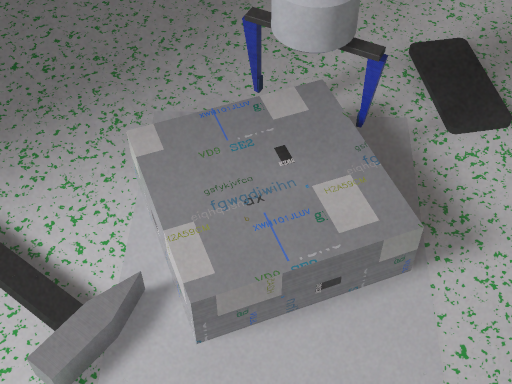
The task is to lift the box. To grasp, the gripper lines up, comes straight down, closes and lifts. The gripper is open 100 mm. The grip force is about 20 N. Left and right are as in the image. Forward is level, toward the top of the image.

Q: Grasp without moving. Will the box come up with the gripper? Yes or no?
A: No
